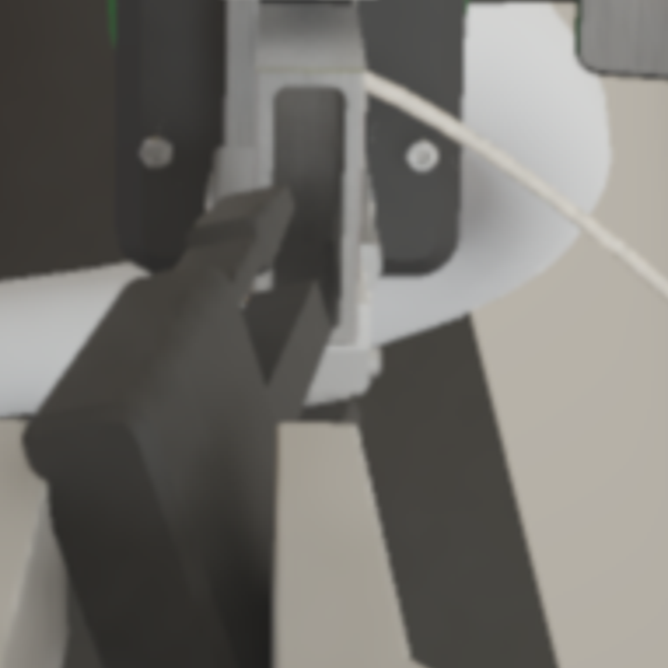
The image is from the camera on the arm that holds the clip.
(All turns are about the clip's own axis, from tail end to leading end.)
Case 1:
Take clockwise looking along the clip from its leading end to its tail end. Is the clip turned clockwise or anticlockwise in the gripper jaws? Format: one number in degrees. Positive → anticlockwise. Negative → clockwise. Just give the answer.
-18
